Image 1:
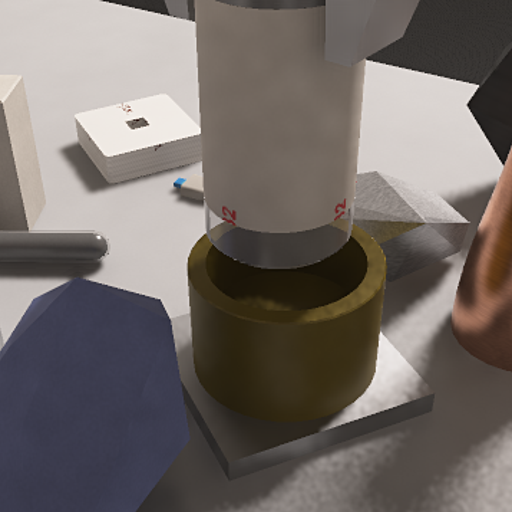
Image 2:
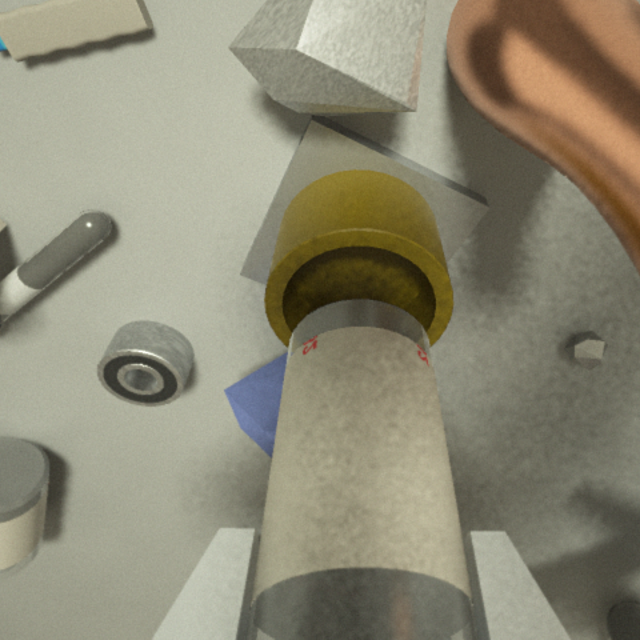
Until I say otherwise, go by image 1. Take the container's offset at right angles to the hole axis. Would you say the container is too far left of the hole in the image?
Yes
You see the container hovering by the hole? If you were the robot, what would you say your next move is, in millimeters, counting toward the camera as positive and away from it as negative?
-2.8 mm
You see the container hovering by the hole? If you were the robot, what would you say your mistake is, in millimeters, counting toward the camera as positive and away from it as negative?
+2.8 mm
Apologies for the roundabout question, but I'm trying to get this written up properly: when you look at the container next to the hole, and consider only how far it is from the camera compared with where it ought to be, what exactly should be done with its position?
Move it farther from the camera
